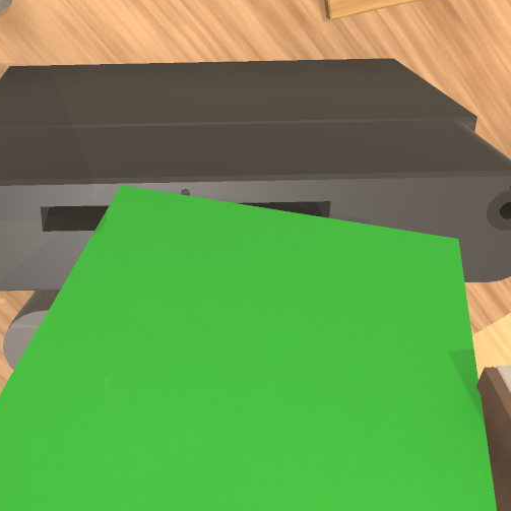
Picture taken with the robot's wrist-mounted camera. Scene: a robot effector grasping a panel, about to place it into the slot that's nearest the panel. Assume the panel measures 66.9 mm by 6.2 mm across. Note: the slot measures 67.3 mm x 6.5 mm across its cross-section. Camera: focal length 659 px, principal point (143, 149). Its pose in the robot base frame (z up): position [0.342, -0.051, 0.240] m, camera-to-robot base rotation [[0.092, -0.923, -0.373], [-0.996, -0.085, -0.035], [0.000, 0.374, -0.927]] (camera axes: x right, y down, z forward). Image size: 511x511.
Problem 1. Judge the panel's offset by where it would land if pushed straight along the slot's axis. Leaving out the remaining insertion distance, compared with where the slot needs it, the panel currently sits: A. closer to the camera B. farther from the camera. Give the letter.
A
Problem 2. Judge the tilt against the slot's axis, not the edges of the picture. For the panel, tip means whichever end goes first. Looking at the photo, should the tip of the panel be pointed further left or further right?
It should be pointed further left.
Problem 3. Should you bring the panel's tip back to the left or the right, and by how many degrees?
The left, 19.5°
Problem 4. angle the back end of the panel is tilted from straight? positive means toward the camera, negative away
-5.5°
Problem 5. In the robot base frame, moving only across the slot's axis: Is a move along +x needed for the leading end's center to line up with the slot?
no
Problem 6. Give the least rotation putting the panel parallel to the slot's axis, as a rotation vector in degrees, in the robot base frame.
[16, 12, 0]
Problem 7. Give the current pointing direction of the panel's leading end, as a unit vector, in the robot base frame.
[0.20, -0.28, -0.94]
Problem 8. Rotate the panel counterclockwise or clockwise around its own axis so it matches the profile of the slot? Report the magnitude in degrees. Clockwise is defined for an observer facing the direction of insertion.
counterclockwise, 1.2 deg
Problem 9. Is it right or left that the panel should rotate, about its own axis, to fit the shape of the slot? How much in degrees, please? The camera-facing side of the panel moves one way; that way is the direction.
left, 1.2 deg
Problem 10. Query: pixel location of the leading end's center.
(277, 221)
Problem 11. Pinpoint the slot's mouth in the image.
(185, 216)
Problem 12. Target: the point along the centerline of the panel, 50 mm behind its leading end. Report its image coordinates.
(230, 432)
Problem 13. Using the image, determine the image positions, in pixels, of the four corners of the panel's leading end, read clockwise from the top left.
(121, 184), (458, 238), (451, 262), (122, 207)
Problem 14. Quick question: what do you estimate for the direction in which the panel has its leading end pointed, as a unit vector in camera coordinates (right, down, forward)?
[0.30, -0.51, 0.80]
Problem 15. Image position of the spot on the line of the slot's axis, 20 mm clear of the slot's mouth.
(191, 262)
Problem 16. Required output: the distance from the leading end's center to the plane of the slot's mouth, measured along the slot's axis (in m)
0.018 m
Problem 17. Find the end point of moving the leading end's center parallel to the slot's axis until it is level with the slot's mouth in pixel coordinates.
(262, 184)
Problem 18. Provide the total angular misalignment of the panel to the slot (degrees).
20.2 deg
